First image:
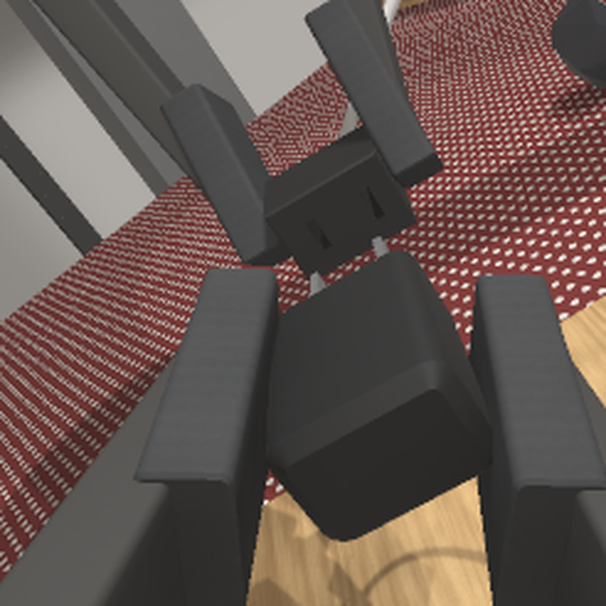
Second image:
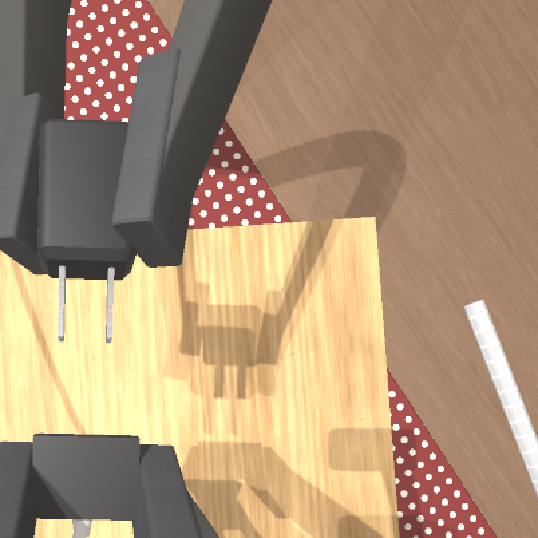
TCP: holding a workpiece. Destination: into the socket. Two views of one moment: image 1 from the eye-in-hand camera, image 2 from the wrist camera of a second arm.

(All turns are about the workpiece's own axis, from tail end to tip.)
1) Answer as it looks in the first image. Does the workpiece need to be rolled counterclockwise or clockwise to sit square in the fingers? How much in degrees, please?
31° clockwise
